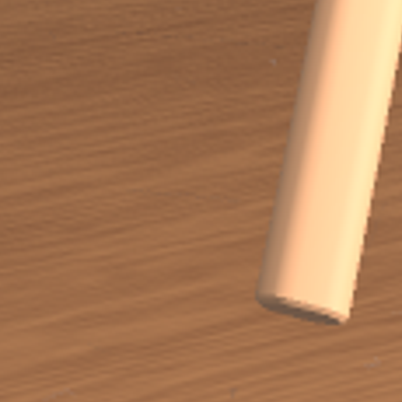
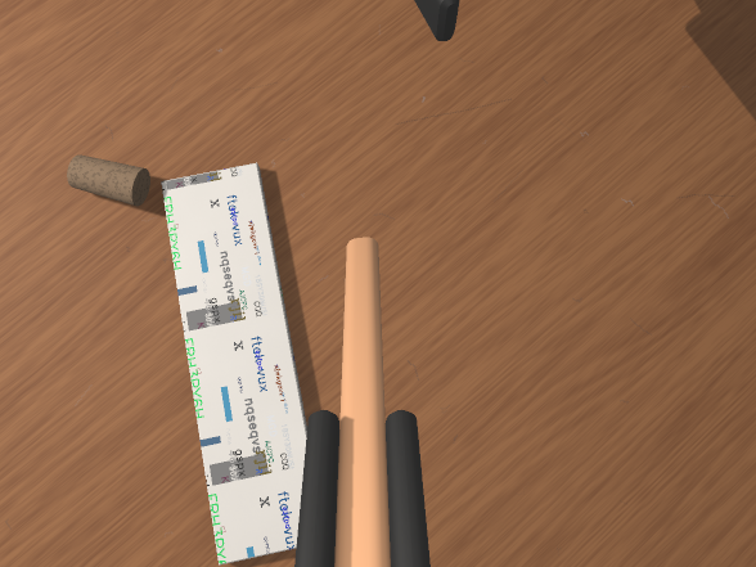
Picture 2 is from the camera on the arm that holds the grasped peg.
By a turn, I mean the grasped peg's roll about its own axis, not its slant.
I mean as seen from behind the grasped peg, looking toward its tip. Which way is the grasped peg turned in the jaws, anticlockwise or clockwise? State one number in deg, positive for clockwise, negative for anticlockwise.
-7

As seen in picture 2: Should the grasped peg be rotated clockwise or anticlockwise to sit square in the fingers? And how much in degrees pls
Clockwise, 7°

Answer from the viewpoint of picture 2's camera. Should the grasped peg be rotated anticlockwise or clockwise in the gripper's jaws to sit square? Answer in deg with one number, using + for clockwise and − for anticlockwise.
7
